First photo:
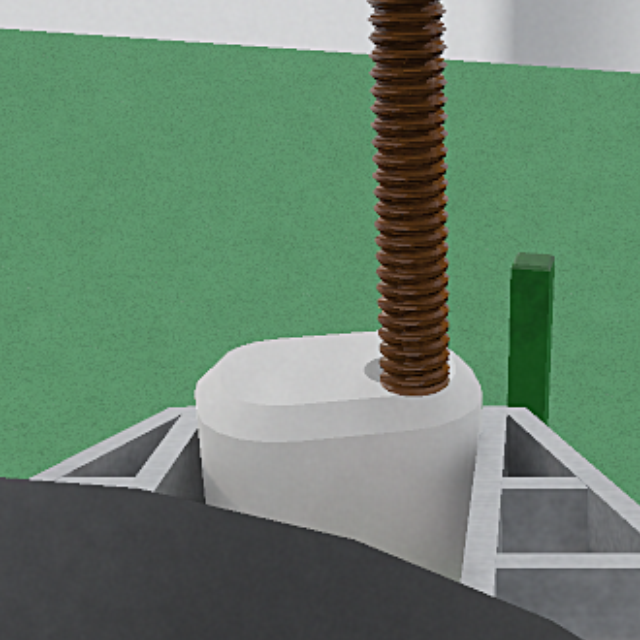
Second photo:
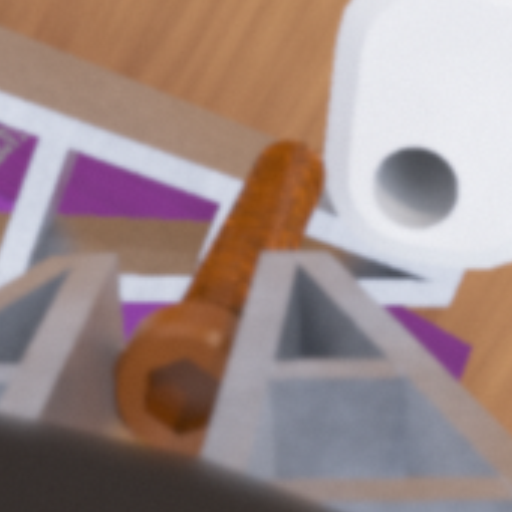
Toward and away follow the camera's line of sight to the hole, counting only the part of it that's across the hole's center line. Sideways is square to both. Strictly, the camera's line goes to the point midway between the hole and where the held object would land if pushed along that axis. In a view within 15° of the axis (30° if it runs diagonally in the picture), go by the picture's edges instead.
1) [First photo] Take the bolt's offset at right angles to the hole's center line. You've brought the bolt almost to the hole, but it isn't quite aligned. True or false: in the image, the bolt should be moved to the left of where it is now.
True

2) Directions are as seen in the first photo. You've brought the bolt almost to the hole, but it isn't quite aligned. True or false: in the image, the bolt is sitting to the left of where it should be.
False

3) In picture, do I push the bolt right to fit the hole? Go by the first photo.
No

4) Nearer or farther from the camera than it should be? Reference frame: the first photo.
nearer
